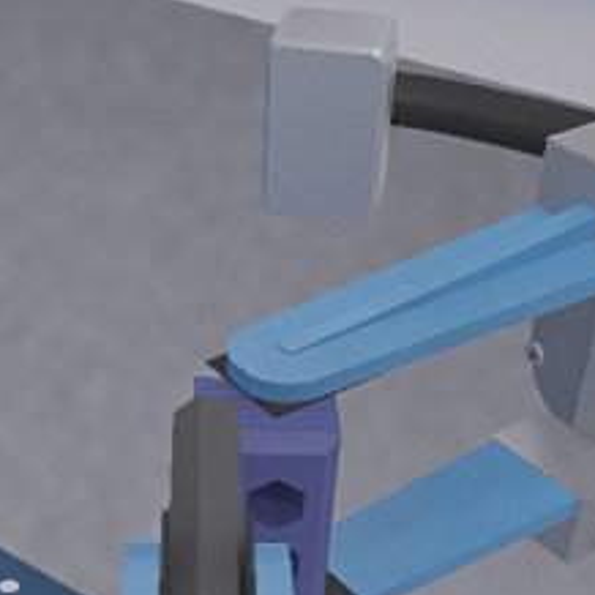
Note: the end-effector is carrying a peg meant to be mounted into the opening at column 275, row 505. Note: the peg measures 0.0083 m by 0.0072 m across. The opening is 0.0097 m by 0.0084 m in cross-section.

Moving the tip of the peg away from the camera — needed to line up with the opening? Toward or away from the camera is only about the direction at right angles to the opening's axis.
Yes
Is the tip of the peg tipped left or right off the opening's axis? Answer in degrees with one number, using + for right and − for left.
0.0
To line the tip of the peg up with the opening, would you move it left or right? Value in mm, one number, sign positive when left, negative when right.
-9
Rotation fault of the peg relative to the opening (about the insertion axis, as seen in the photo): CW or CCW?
CCW
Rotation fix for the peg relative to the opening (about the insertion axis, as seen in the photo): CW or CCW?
CW
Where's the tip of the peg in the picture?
x=207, y=422
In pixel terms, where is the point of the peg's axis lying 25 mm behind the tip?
x=206, y=564
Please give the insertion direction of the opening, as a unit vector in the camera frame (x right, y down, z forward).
[-0.03, -0.62, 0.79]
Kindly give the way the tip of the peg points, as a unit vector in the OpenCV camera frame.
[-0.03, -0.62, 0.79]
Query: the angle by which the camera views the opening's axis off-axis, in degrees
39.5°
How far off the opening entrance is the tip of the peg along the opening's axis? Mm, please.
23 mm
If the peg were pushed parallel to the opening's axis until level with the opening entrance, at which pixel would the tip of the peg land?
x=207, y=317
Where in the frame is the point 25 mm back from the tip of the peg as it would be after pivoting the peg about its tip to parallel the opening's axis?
x=206, y=564
